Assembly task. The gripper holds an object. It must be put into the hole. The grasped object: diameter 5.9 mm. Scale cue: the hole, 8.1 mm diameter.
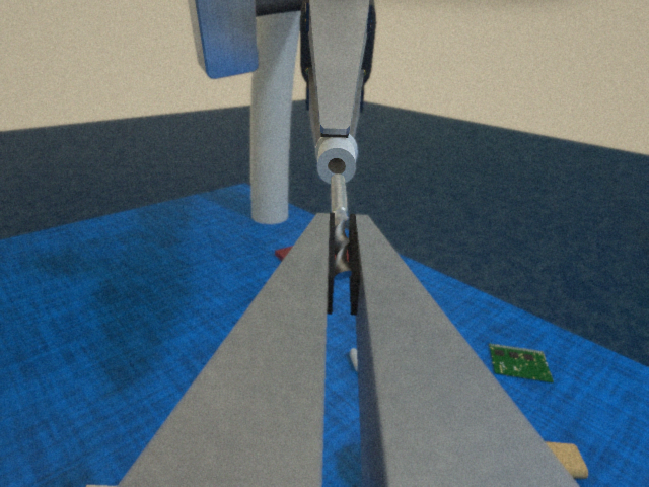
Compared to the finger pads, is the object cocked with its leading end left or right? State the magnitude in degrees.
2° left
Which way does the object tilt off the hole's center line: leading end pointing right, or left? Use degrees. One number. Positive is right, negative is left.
-1
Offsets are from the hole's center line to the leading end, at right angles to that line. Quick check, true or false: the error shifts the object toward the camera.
True
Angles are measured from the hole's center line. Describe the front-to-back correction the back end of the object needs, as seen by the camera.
Leaning toward the camera
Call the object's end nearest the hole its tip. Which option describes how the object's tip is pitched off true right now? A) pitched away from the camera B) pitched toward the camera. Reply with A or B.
B
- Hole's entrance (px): (336, 166)
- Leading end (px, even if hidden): (337, 179)
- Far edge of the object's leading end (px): (337, 185)
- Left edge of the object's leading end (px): (331, 179)
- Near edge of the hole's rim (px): (336, 158)
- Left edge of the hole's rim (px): (327, 166)
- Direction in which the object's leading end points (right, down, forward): [0.00, -0.57, 0.82]
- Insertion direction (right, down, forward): [0.02, -0.51, 0.86]
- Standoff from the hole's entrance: 21.7 mm
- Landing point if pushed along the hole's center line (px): (337, 160)
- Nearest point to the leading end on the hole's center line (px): (336, 186)
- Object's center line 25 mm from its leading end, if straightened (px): (337, 207)
